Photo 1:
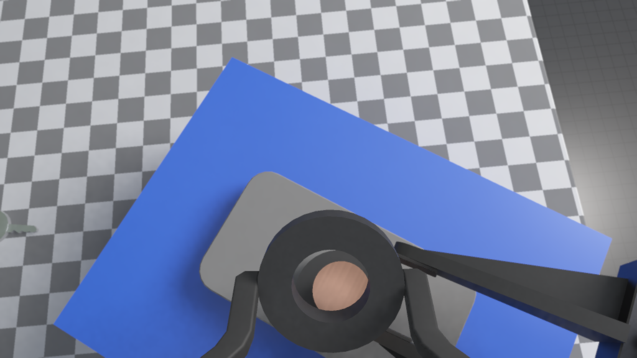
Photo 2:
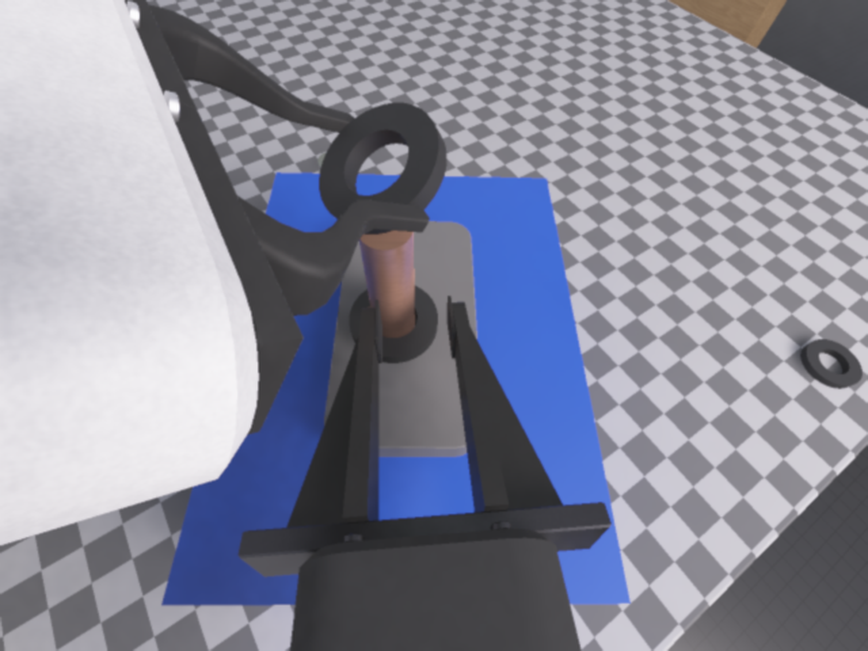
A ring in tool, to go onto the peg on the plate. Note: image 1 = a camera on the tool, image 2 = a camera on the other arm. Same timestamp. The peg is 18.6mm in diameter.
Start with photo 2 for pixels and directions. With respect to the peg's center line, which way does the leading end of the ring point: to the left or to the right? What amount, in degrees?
26.0 degrees right
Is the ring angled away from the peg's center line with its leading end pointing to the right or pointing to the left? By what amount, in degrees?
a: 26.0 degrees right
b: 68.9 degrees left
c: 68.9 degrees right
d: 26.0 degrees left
a
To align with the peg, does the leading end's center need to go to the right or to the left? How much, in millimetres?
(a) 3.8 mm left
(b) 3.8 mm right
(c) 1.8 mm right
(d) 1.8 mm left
d
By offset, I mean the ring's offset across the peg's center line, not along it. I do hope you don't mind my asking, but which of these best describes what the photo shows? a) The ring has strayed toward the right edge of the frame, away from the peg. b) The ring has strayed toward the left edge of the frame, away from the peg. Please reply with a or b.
a
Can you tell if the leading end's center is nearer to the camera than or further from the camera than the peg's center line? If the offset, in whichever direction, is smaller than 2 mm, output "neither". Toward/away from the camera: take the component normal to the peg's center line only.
further
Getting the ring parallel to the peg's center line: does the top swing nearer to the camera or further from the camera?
further
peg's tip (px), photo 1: (341, 290)
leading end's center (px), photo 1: (330, 276)
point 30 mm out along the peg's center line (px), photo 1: (344, 286)
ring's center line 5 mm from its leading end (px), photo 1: (330, 284)
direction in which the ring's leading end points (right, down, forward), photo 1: [0.02, -0.21, 0.98]
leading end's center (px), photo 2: (386, 175)
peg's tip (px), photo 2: (385, 228)
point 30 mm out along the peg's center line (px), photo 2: (378, 151)
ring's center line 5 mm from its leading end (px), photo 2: (378, 165)
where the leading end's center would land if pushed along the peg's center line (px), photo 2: (389, 218)
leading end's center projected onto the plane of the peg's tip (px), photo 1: (330, 280)
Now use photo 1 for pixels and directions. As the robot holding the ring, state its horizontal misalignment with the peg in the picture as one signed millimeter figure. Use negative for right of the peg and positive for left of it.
+3.4 mm
